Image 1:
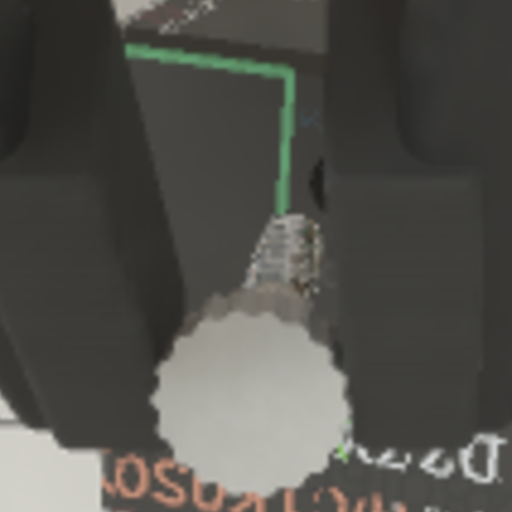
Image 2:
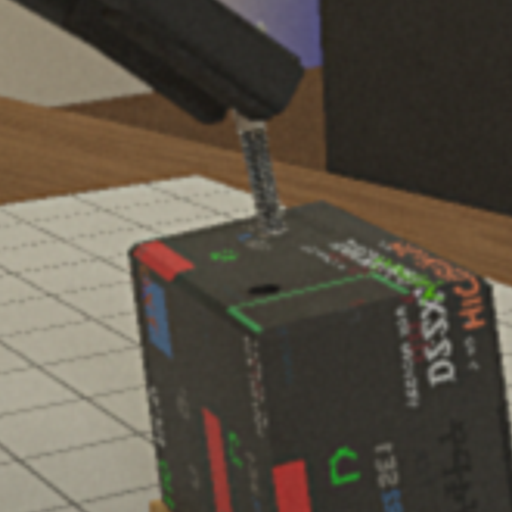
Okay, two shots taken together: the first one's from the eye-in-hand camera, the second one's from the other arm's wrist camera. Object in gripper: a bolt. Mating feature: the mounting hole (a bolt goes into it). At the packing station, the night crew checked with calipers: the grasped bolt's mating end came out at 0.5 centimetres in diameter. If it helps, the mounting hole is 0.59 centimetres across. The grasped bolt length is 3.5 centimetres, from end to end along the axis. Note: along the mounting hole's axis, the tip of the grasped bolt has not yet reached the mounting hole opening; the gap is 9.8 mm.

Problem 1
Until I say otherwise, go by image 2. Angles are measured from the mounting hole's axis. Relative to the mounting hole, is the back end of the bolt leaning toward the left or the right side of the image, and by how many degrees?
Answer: Toward the left side, 4 degrees
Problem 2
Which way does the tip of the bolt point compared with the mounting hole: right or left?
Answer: Right
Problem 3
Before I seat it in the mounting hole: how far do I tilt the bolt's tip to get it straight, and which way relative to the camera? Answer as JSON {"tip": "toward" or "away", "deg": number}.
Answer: {"tip": "away", "deg": 8}
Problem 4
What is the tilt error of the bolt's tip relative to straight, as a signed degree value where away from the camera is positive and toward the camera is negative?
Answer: -8°
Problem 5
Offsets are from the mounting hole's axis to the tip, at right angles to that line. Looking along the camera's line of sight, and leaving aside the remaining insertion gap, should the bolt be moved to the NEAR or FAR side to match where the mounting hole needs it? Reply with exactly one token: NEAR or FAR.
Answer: FAR
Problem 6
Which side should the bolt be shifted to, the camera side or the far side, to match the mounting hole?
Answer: The far side, 1 mm.
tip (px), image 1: (291, 243)
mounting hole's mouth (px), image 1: (345, 186)
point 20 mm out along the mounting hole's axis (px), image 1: (289, 257)
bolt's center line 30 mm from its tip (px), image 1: (258, 378)
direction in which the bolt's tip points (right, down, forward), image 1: [0.00, -0.43, 0.90]
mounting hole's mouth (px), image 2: (264, 290)
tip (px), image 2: (272, 232)
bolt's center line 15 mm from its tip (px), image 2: (254, 144)
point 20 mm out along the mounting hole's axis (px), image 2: (248, 174)
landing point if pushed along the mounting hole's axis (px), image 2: (280, 290)
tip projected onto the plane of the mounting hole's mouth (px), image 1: (319, 209)
